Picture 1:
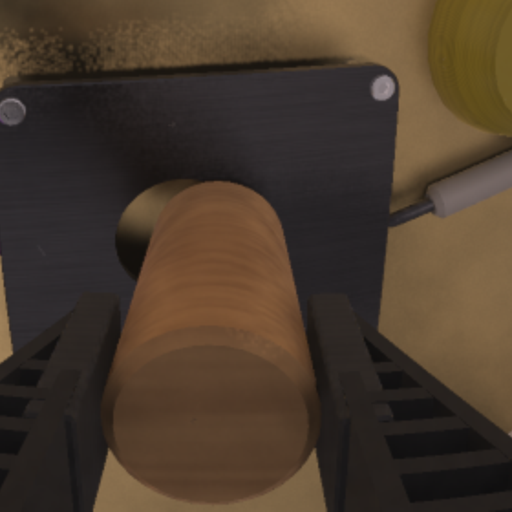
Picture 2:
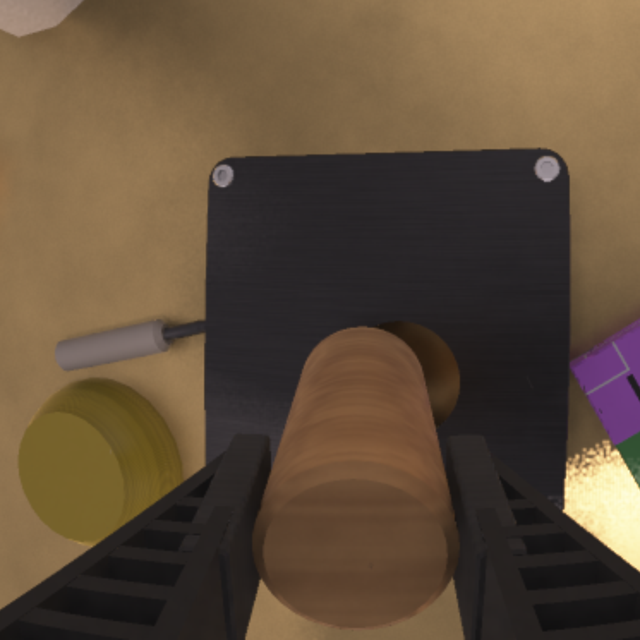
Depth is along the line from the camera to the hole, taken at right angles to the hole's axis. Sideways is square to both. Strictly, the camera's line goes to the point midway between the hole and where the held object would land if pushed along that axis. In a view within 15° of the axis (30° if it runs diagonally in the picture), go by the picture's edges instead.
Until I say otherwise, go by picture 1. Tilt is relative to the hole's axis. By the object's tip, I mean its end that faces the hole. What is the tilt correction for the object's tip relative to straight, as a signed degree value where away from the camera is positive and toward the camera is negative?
-14°
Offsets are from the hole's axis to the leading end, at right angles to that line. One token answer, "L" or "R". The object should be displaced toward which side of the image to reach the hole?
L
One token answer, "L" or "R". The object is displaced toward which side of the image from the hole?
R
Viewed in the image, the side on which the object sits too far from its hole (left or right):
Right
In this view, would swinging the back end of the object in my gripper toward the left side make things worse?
Yes
